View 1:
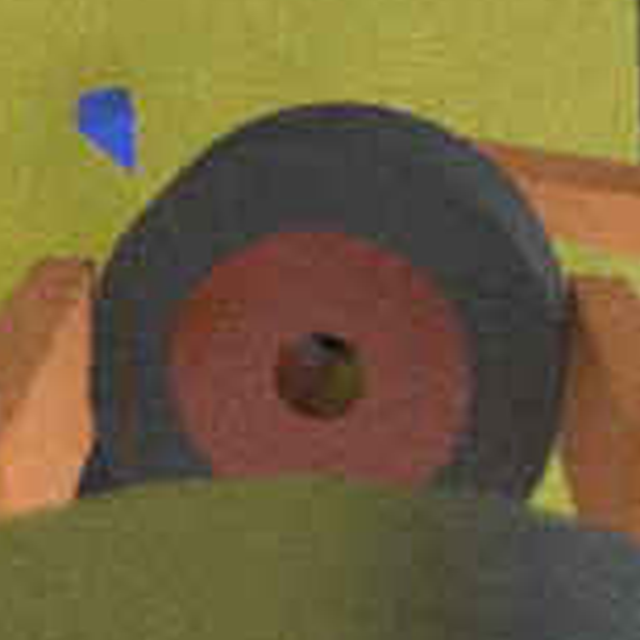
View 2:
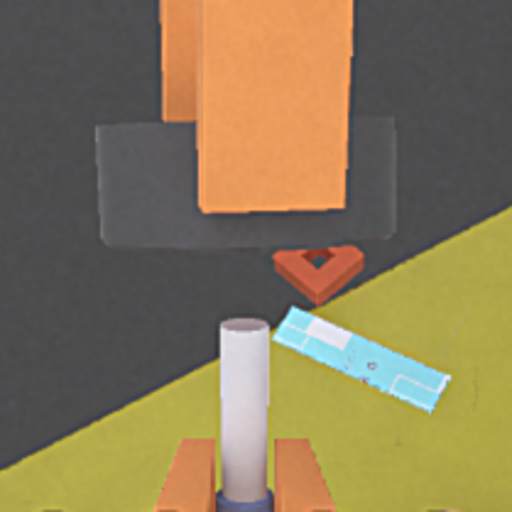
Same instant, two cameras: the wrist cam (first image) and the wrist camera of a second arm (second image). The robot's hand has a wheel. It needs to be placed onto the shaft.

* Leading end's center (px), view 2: (248, 238)
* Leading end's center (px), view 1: (347, 316)
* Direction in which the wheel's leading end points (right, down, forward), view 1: [0.15, -0.17, 0.97]
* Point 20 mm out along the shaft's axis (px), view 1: (377, 349)
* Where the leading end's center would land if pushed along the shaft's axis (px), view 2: (248, 318)
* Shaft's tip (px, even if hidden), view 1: (379, 291)
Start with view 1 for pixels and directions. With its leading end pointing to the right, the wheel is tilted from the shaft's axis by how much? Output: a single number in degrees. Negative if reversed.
7
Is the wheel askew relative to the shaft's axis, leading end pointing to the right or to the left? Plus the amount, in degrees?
Right, 7 degrees
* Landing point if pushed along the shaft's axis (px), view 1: (350, 278)
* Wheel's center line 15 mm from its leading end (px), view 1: (325, 364)
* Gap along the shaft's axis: 13.7 mm
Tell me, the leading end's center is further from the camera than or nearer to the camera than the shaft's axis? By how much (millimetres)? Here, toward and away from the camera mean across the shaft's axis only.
Nearer, 1.3 mm
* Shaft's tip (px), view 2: (244, 324)
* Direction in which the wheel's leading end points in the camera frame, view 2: [0.03, 0.99, 0.16]
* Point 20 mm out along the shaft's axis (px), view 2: (243, 203)
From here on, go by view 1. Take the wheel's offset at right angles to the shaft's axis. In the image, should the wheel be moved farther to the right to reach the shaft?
Yes
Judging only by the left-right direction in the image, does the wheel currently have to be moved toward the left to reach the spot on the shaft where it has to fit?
No
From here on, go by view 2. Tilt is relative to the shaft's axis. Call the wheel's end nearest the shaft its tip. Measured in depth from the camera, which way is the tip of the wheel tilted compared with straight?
Toward the camera
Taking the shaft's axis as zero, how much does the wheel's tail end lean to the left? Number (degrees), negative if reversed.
1
